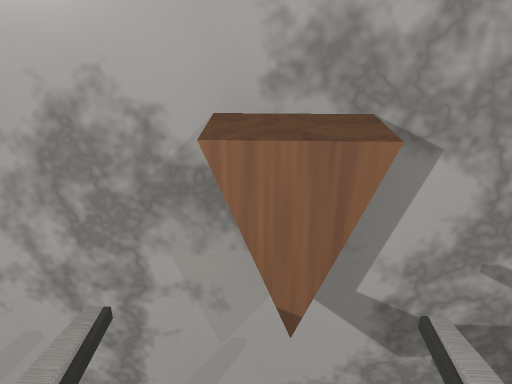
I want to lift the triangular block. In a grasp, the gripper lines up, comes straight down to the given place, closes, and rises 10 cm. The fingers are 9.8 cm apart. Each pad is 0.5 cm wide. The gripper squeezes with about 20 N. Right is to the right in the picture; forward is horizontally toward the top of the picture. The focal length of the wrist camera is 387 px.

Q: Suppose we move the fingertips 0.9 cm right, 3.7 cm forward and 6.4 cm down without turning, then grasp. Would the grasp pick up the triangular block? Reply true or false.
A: true
